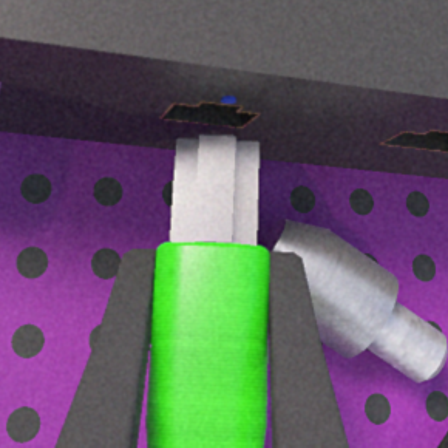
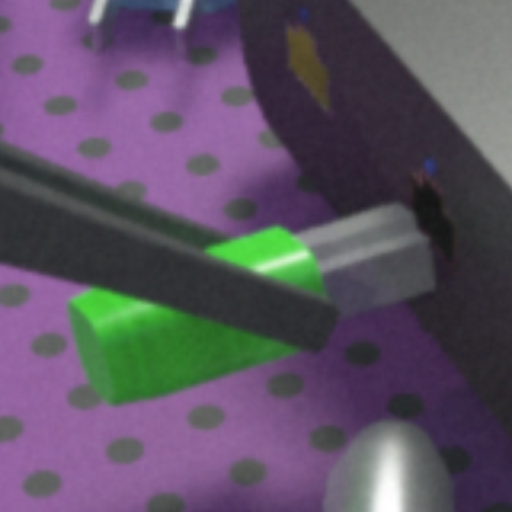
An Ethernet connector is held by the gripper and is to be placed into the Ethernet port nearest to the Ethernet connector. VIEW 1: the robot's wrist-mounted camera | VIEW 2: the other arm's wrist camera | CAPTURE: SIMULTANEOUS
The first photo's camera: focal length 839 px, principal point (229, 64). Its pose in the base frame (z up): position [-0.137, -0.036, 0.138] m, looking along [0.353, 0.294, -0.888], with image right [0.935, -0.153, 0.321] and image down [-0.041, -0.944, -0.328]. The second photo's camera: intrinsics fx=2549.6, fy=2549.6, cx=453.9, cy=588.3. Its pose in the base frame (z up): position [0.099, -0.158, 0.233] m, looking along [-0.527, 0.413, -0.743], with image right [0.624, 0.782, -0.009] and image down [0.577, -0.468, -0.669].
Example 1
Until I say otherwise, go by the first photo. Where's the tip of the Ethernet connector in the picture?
(218, 145)

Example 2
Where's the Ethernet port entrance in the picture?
(209, 116)

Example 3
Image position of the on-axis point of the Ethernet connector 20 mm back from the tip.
(212, 287)

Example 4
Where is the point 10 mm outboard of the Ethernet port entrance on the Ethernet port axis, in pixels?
(207, 184)

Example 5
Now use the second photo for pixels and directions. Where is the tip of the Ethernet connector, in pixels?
(414, 248)

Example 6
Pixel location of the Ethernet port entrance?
(433, 221)

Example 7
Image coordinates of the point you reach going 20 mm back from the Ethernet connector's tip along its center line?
(267, 296)

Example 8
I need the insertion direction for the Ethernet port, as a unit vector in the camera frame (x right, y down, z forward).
[0.88, -0.35, 0.31]

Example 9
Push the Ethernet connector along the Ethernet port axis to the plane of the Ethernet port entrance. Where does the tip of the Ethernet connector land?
(441, 239)

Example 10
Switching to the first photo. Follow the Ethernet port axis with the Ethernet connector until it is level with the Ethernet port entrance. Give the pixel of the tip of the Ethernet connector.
(219, 120)

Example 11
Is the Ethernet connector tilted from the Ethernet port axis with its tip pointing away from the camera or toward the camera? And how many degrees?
1° away

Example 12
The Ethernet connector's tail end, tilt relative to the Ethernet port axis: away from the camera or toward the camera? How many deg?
1° toward

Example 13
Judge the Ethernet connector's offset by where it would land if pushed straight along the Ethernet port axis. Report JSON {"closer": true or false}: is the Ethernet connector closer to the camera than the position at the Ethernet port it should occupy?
{"closer": false}

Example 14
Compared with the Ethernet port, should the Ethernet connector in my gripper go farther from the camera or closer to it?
It should go closer to the camera.

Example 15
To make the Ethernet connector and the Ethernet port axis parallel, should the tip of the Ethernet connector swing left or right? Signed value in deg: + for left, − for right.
1

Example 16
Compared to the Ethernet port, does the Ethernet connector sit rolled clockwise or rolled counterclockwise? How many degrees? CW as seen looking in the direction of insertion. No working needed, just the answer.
19° counterclockwise

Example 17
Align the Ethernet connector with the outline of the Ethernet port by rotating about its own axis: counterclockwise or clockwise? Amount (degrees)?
19° clockwise

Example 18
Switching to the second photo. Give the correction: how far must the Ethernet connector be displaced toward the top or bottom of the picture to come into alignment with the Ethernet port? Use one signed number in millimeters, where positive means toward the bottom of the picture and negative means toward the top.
-2.4 mm

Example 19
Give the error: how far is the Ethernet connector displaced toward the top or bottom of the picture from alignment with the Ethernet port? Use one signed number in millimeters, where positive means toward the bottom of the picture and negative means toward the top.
+2.4 mm
